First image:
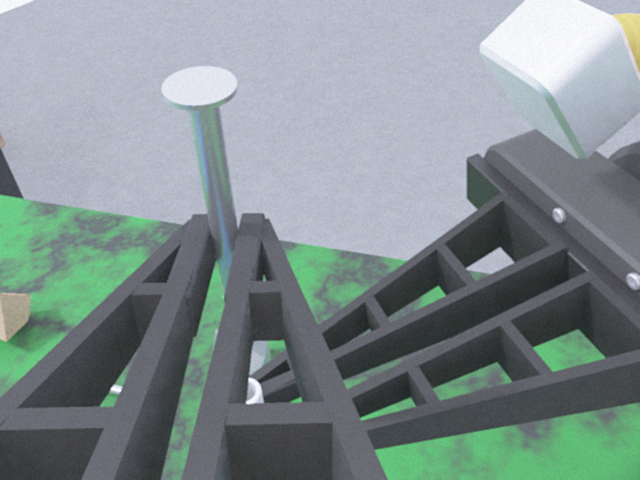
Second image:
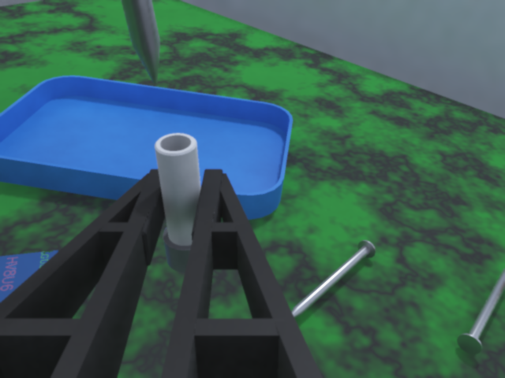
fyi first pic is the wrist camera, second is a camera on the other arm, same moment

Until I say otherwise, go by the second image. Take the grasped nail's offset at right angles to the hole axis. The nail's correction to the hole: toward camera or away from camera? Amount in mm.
Away from camera, 1.8 mm.
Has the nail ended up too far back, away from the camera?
No
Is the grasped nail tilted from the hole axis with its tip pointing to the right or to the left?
right
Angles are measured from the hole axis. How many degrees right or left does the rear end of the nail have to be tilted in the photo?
5° right.
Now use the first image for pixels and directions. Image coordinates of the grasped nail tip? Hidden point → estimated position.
x=246, y=359
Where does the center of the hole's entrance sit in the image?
x=243, y=391
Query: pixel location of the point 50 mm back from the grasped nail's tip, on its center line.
x=222, y=217
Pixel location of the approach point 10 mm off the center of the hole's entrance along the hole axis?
x=238, y=369
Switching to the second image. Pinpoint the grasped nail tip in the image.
x=155, y=82
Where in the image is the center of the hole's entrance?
x=175, y=142
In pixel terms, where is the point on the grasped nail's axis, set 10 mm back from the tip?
x=144, y=34
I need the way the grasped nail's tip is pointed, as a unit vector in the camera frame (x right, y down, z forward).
[0.08, 0.78, 0.62]
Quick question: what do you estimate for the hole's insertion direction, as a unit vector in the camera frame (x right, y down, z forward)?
[0.00, 0.79, 0.62]
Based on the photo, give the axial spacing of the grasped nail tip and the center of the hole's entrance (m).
0.0159 m
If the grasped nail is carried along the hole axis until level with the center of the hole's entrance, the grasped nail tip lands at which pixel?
x=164, y=148
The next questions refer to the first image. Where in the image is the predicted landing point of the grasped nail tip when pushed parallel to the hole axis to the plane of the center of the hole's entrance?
x=253, y=394
